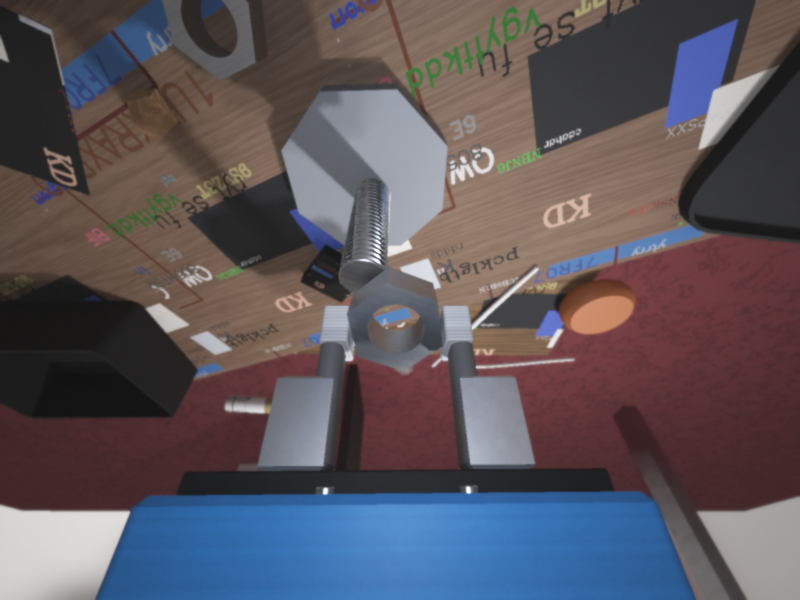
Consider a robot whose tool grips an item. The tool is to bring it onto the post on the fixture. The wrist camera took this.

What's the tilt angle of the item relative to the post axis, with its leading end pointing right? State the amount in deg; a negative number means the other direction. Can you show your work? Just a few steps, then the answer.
Leading end at (396, 308)
10 mm back along its center line: (396, 320)
If it were straight, that would be at (396, 327)
The difference has a component of 1.0 px left
At about 2.6 px/mm, that's 1.0 / 2.6 = 0.4 mm
Its tail end leans asin(0.4 / 10) = 2° that way, so its leading end points right
Answer: 2

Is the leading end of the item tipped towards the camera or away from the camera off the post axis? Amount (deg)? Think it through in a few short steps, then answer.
Leading end at (396, 308)
10 mm back along its center line: (396, 320)
If it were straight, that would be at (396, 327)
The difference has a component of 5.7 px towards the camera
At about 1.7 px/mm, that's 5.7 / 1.7 = 3.4 mm
Its tail end leans asin(3.4 / 10) = 20° that way, so its leading end points away from the camera
Answer: 20° away

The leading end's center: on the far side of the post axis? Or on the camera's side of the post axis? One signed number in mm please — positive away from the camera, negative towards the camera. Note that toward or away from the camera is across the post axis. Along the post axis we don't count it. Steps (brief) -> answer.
Leading end at (396, 308), post at (362, 278)
Gap along the axis ≈ 7.1 mm
Pushed straight on, it lands at (396, 296)
Its miss has a component of 15.8 px away from the camera
Scale that way ≈ 1.77 px/mm
Offset = 15.8 / 1.77 = 8.9 mm
Answer: 8.9
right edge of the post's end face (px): (385, 280)
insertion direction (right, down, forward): [0.00, -0.71, 0.71]
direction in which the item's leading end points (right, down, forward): [0.00, -0.43, 0.90]
